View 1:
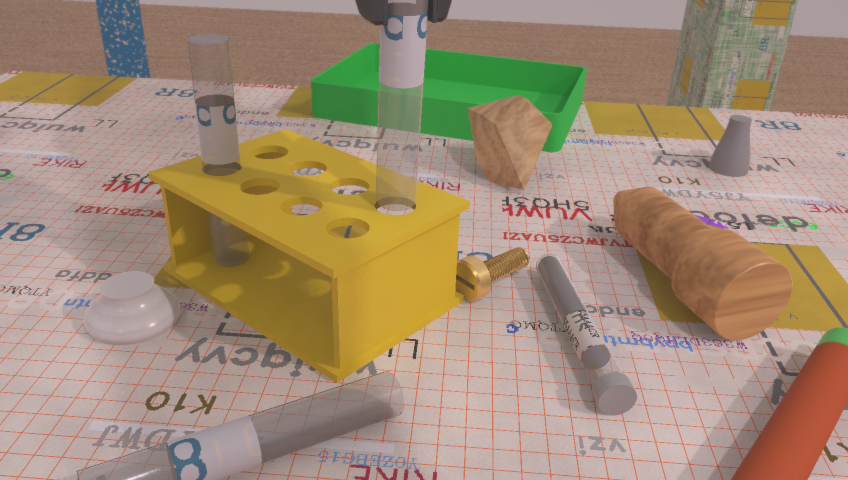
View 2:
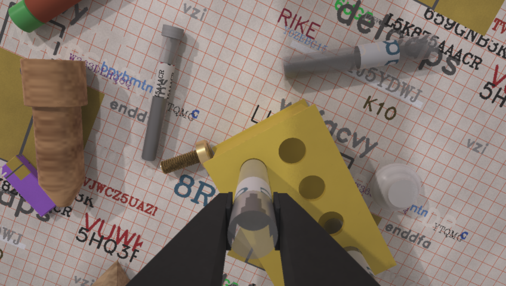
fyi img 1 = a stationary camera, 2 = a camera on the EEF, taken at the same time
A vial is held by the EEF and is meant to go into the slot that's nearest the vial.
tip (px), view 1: (395, 201)
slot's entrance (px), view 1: (395, 205)
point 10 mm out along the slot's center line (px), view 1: (395, 182)
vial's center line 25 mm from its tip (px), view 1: (398, 143)
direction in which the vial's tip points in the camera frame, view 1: [-0.06, 0.84, 0.54]
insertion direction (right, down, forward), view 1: [-0.03, 0.87, 0.48]
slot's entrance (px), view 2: (253, 171)
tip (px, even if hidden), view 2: (253, 172)
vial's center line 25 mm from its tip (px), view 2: (253, 181)
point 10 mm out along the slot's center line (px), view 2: (253, 176)
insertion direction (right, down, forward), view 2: [0.00, -0.19, 0.98]
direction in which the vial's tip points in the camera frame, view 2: [0.00, -0.11, 0.99]
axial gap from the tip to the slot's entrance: 1.8 mm
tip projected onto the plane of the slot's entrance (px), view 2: (253, 171)
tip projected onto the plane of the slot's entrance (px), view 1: (395, 205)
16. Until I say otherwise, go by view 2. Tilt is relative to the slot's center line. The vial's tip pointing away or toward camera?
away
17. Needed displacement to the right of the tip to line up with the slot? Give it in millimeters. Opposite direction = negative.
0.0
